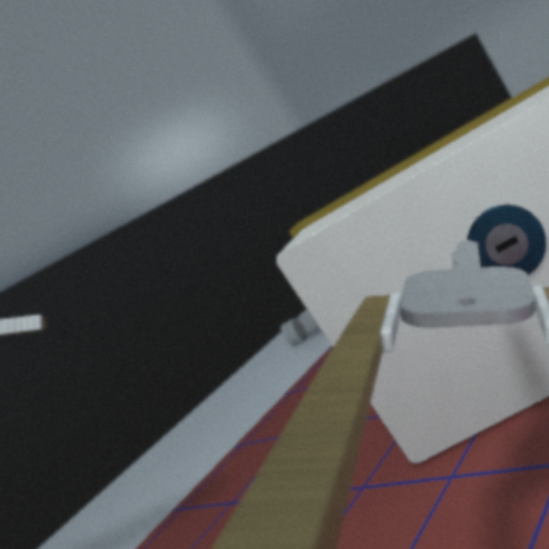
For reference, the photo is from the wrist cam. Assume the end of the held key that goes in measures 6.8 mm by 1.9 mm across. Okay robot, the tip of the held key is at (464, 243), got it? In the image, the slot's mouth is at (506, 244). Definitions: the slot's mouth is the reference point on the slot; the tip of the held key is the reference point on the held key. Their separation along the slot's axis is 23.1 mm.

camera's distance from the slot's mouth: 20.0 cm
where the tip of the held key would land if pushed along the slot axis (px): (464, 223)
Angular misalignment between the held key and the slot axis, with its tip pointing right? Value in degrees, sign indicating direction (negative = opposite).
-1
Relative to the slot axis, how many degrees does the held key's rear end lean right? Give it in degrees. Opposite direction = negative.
1
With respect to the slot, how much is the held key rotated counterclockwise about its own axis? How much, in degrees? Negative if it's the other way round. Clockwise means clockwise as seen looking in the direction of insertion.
-27
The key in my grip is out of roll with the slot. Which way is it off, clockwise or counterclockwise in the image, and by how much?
Clockwise, by 27°.
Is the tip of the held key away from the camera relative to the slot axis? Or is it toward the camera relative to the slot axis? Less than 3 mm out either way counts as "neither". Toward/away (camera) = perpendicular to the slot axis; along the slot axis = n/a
toward
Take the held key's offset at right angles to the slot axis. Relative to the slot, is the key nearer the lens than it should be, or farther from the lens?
Nearer
